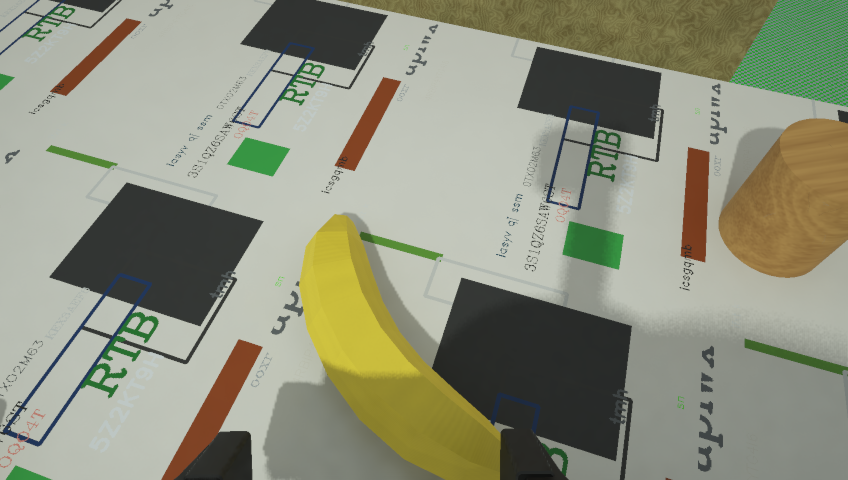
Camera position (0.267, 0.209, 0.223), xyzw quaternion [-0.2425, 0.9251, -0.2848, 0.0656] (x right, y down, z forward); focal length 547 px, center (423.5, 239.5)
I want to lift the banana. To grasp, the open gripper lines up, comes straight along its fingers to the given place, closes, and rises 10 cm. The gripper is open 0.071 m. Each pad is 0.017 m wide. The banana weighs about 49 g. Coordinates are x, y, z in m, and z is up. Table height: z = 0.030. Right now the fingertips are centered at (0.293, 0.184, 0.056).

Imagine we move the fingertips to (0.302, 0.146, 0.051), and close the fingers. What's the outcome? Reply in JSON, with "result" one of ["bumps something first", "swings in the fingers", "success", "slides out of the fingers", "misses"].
{"result": "slides out of the fingers"}
